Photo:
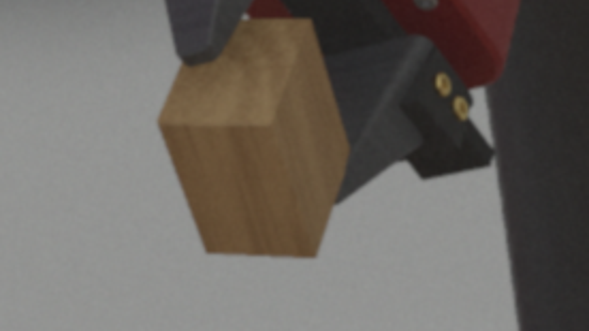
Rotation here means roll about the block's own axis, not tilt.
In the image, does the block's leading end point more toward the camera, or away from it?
toward
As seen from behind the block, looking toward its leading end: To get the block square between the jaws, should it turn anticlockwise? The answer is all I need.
no
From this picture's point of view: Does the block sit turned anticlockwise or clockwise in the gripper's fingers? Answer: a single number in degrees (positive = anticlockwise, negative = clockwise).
-18
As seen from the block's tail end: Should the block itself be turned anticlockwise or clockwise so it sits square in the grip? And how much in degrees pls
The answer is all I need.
18° clockwise
